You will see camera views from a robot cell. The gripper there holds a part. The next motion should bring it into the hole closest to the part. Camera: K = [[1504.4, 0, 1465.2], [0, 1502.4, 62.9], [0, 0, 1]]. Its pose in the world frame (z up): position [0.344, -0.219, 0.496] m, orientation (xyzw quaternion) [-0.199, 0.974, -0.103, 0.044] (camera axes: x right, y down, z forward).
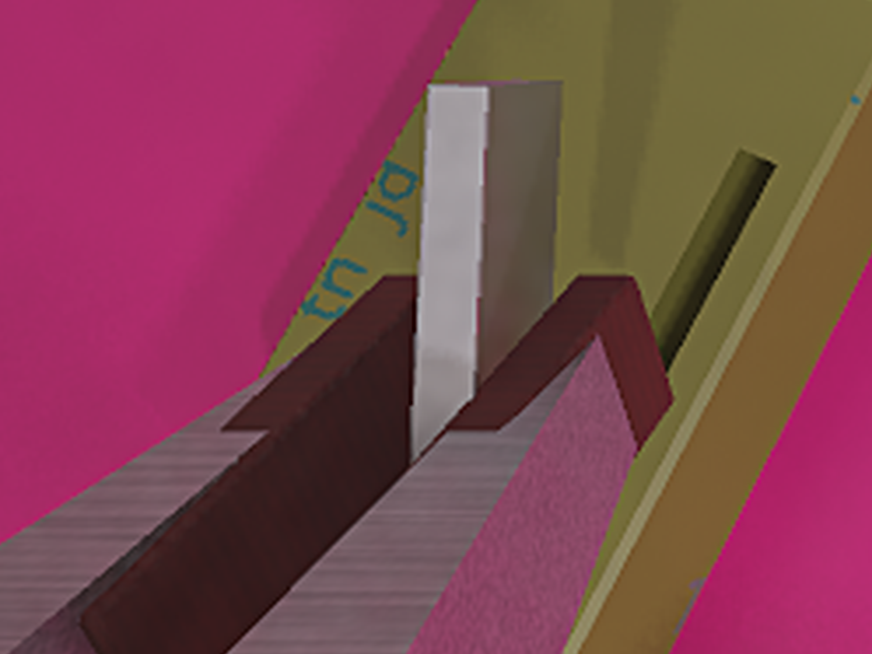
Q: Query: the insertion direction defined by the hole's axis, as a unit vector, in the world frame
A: [0.00, 0.00, -1.00]

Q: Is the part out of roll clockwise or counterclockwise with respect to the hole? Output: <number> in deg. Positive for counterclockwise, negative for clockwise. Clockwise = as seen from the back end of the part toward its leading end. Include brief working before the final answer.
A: Across its leading end, its midline runs from [504, 323] to [552, 322]
Matched to the hole, that would run from [507, 315] to [549, 330]
So it's rolled about 23° counterclockwise
Final answer: +23

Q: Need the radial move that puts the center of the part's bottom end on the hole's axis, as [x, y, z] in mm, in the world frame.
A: [1.2, 2.6, 0.0]

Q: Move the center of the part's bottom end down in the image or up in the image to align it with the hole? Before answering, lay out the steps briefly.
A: Leading end at [528, 322], hole at [655, 350]
Gap along the axis ≈ 26.4 mm
Pushed straight in, it lands at [675, 333]
Its miss has a component of 18.1 px up in the image
Scale that way ≈ 8.75 px/mm
Offset = 18.1 / 8.75 = 2.1 mm
Final answer: Down

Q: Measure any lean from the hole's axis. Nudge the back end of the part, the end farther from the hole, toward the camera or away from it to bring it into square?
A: Away from it

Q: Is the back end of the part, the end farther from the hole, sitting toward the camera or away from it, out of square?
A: Toward the camera

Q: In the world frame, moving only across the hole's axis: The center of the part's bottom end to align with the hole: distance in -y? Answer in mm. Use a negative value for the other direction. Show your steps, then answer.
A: Move down in the image ≈ 2.1 mm, along [-0.34, 0.94, 0.00]
Move away from the camera ≈ 2.0 mm, along [0.94, 0.34, 0.00]
y: 2.1 × 0.94 + 2.0 × 0.34 = 2.7 mm
Final answer: -2.7

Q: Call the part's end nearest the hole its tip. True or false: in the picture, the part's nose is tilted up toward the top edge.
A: True

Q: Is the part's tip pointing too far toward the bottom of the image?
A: No

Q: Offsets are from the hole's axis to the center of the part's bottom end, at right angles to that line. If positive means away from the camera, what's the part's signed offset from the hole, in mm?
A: -2.0 mm

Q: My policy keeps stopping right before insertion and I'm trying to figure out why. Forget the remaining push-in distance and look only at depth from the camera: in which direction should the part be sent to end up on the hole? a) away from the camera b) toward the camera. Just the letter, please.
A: a
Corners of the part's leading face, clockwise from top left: [516, 79], [563, 80], [540, 564], [493, 568]
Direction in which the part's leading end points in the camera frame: [-0.41, 0.00, 0.91]
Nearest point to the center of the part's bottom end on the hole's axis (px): [505, 342]
